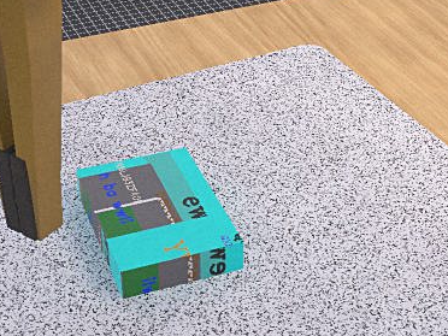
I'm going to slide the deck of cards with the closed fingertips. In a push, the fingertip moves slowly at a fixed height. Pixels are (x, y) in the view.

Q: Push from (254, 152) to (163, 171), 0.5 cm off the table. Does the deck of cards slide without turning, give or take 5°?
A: No
